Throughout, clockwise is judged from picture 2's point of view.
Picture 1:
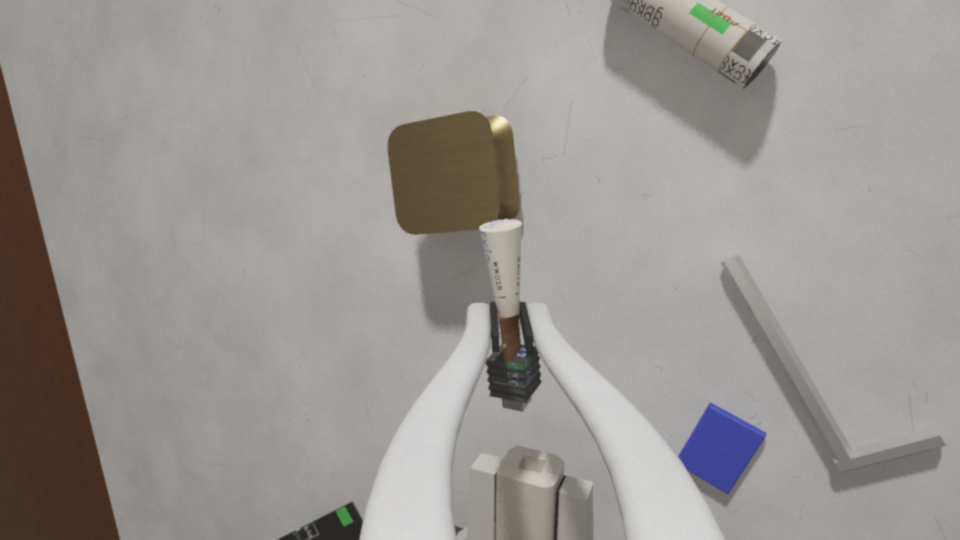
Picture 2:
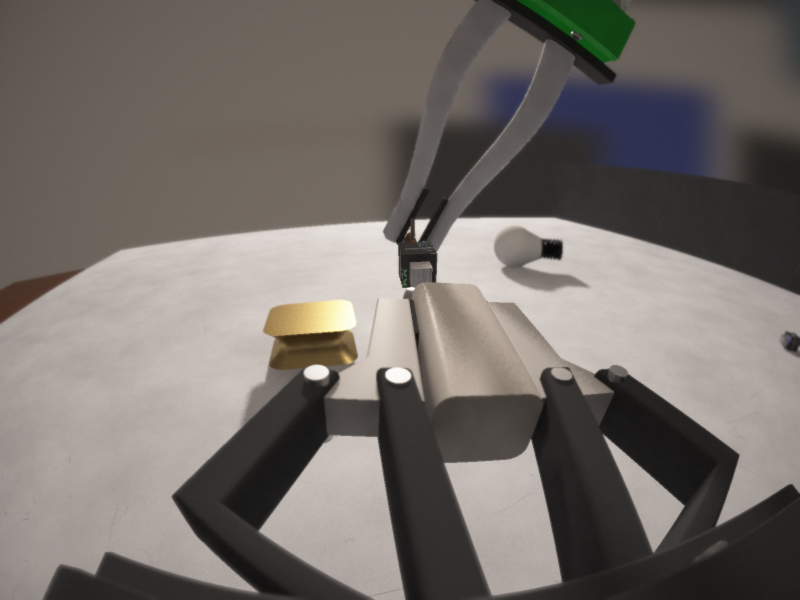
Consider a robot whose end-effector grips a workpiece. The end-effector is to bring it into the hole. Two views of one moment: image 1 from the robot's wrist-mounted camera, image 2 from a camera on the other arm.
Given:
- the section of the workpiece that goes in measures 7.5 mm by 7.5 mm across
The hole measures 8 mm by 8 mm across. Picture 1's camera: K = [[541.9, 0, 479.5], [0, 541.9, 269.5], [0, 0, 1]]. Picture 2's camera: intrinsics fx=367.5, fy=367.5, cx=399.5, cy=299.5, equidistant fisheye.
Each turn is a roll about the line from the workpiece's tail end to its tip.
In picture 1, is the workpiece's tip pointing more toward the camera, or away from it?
away
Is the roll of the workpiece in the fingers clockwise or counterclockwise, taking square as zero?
counterclockwise
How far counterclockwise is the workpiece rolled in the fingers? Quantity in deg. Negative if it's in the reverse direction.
+28
